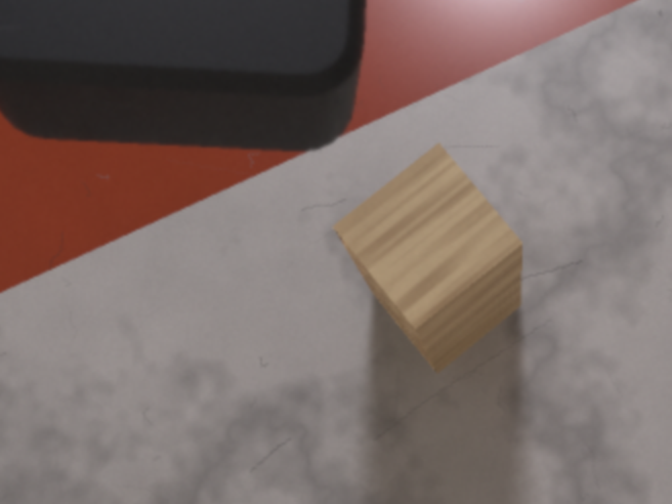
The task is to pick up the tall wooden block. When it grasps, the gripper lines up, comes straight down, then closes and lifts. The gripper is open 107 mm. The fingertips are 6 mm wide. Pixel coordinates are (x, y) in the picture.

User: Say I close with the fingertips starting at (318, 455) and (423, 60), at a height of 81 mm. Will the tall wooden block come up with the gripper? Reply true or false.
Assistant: false
